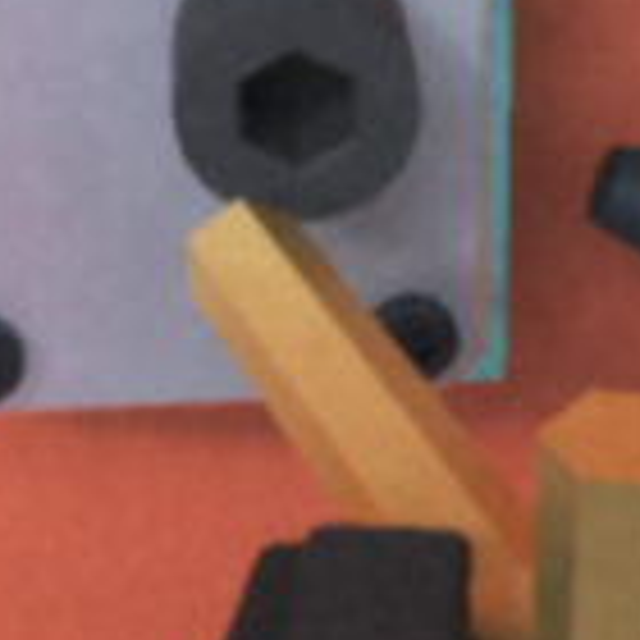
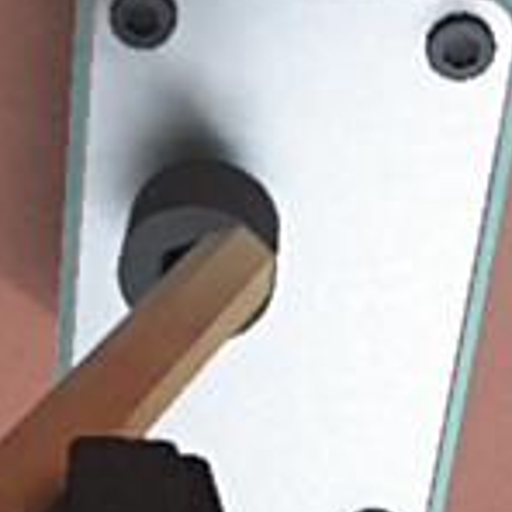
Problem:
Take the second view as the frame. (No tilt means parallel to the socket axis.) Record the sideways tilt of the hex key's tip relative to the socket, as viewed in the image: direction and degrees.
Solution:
Right, 18.5°
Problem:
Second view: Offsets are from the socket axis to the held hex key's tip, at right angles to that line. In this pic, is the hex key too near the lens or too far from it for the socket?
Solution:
Too near
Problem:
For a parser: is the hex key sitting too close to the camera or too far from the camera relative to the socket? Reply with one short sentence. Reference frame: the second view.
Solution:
It is too close to the camera.
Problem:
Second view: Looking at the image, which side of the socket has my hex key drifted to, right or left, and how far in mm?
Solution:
Right, 3.8 mm
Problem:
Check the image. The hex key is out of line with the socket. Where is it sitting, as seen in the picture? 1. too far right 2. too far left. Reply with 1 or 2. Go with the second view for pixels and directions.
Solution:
1
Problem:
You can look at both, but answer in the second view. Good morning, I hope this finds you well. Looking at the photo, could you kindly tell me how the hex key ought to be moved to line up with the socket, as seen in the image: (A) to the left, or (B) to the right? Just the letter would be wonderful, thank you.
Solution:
A
